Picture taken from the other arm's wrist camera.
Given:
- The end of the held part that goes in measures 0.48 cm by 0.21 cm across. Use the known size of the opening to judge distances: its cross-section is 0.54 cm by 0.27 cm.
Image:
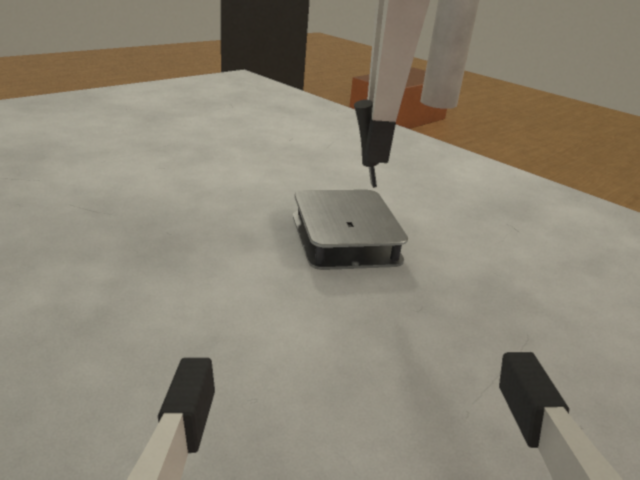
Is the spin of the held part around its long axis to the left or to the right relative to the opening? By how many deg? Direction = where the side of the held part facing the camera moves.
Can't tell exactly from this view: somewhere between 15° left and 34° right. I'd look again from closer, or from another side.

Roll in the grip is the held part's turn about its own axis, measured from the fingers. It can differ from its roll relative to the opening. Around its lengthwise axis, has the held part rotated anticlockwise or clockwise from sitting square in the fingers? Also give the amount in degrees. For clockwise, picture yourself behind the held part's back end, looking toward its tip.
Hard to tell from this view: somewhere between 27° clockwise and 22° anticlockwise. A closer look or another angle would help.

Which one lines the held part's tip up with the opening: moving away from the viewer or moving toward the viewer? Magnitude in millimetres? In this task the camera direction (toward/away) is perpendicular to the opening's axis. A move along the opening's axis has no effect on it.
3 mm away

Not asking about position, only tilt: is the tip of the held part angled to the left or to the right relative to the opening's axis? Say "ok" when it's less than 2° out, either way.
Right

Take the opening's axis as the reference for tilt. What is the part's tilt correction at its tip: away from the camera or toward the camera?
The tip needs 9° toward the camera.

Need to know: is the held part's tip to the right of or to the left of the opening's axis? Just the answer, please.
Right

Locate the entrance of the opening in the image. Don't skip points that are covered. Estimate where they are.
[350, 224]

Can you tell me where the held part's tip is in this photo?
[373, 185]

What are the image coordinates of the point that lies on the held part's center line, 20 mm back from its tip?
[369, 150]

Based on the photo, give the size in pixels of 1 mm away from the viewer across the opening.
0.9

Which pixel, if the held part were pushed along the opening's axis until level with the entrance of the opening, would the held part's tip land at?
[367, 229]

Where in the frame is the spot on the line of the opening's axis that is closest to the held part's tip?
[355, 180]

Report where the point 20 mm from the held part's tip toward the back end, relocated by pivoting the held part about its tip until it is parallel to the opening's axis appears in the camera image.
[379, 147]
